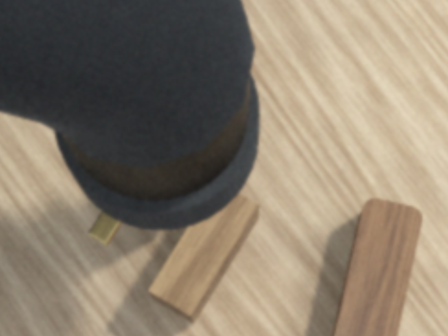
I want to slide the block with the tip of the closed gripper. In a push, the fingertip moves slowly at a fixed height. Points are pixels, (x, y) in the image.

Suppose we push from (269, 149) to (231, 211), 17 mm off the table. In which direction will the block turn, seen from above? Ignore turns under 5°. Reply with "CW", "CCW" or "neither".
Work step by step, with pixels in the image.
In the image, it goes mostly down.
The center of mass is at (205, 253).
The push's line passes through the center of mass.
Pushing down, through the center of mass, slides it with almost no turn.
Answer: neither
